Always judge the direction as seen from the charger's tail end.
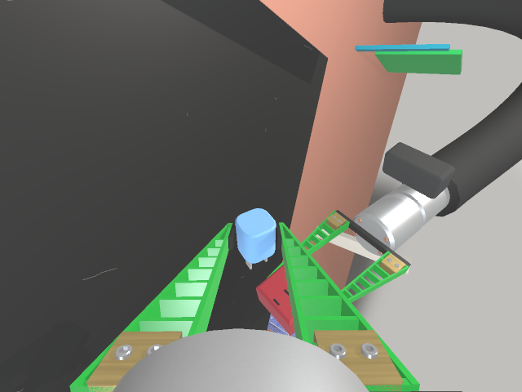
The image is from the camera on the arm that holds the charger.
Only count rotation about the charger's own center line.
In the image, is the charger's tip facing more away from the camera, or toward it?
Away
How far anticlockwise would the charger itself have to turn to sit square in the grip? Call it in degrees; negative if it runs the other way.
-30
